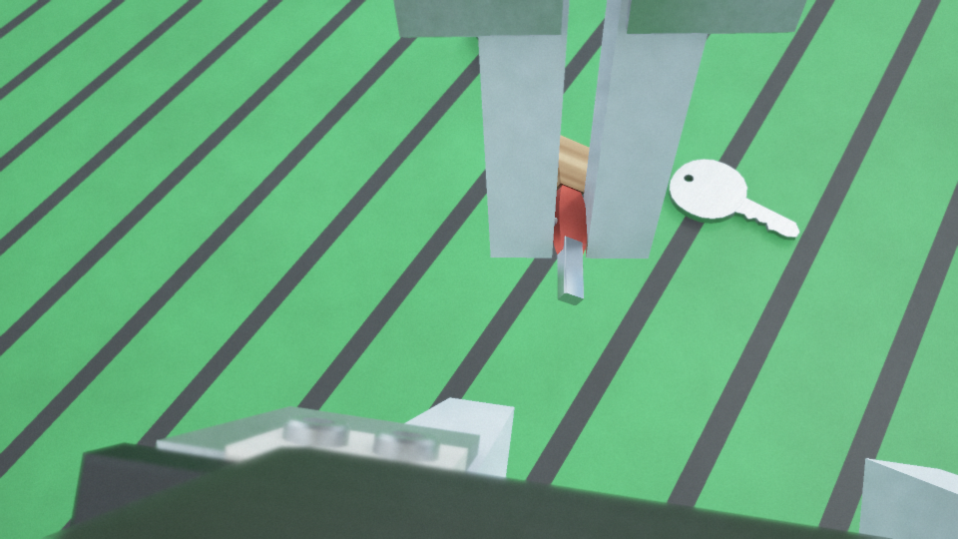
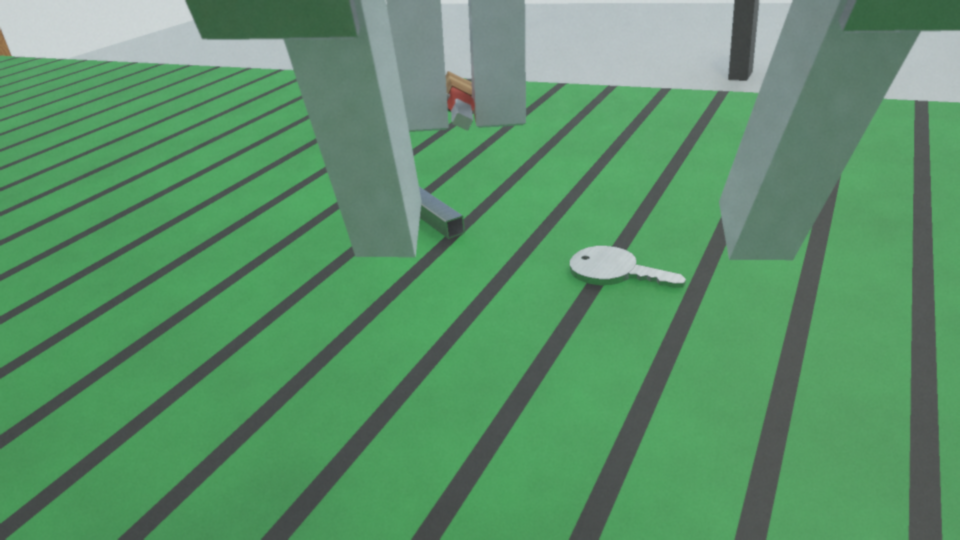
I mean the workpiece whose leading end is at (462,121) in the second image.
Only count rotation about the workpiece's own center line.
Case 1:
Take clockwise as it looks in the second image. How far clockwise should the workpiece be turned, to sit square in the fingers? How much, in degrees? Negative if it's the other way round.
-29
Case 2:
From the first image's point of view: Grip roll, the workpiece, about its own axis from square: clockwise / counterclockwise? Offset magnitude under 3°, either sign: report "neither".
clockwise
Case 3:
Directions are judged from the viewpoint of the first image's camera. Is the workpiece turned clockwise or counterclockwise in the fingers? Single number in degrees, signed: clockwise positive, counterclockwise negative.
29
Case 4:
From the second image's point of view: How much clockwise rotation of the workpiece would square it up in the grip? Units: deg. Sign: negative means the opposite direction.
-29
